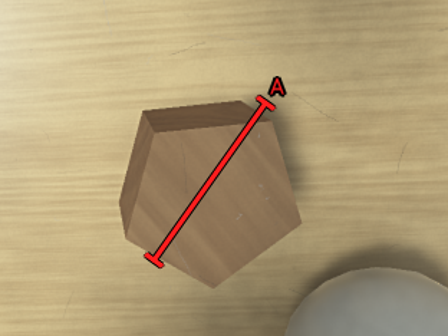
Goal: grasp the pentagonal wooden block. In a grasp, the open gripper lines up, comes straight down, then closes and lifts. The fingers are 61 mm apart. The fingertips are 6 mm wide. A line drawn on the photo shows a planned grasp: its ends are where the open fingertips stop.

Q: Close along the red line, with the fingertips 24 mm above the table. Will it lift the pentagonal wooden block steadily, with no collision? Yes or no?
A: Yes
